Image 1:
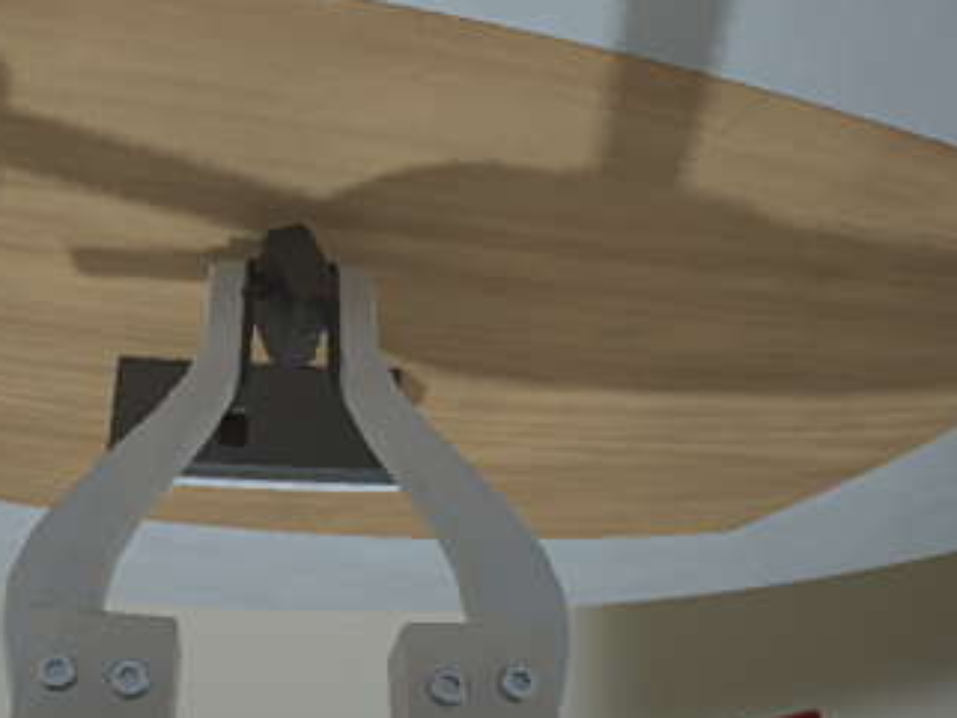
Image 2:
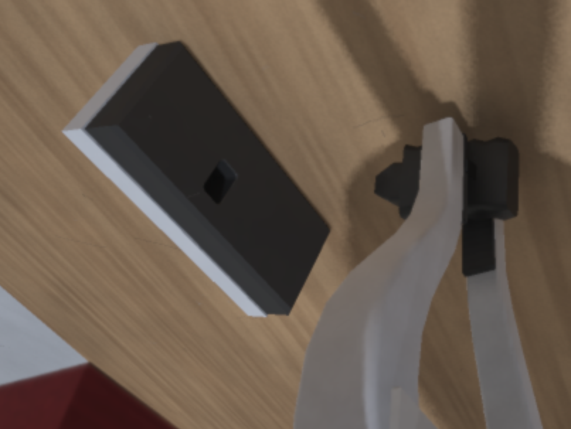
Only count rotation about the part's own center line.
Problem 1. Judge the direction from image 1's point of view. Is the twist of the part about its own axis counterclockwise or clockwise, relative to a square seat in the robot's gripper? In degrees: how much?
counterclockwise, 24°
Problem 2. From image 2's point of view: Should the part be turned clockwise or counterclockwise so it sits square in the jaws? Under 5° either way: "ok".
clockwise
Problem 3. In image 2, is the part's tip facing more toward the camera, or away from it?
away
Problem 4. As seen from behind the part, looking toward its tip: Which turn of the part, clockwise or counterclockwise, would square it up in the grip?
clockwise
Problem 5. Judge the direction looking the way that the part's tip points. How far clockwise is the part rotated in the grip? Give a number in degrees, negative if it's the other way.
-24
